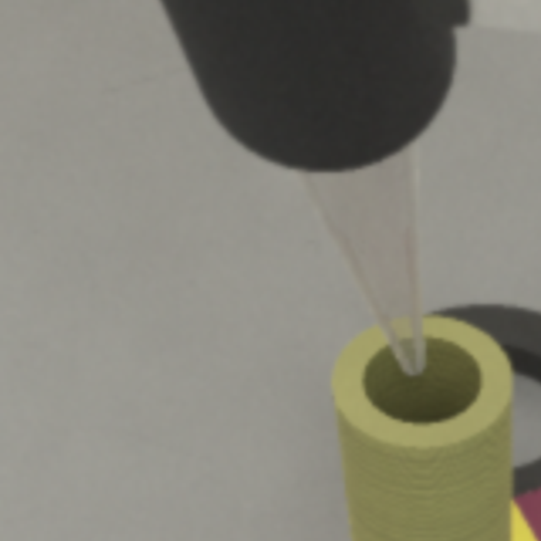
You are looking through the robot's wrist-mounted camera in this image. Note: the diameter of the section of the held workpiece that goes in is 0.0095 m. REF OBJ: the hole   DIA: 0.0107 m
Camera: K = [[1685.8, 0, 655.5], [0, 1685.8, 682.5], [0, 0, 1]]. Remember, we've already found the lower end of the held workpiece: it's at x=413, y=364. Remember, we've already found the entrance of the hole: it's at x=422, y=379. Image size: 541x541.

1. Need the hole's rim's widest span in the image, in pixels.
120
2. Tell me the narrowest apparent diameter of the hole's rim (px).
87
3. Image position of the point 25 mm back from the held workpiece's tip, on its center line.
x=381, y=250
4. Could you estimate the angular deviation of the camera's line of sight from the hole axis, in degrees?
43.6
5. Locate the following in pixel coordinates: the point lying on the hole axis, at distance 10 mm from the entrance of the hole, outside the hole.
x=417, y=296
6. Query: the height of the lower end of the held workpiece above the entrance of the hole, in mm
6
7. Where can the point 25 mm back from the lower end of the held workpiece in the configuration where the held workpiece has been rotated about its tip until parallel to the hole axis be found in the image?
x=397, y=122
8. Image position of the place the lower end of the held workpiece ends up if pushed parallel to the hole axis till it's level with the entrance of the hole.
x=416, y=411
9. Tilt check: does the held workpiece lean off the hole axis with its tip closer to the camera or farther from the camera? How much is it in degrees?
25.4 degrees farther
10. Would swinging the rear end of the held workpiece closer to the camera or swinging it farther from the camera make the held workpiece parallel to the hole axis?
farther
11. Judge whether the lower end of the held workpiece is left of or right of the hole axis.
left
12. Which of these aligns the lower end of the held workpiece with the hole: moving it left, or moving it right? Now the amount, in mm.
1 mm right
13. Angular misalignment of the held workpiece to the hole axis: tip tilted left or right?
right
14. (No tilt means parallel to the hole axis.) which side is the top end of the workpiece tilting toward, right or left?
left
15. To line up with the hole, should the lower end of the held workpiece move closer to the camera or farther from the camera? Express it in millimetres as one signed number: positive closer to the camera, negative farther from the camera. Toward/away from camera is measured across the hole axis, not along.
-4
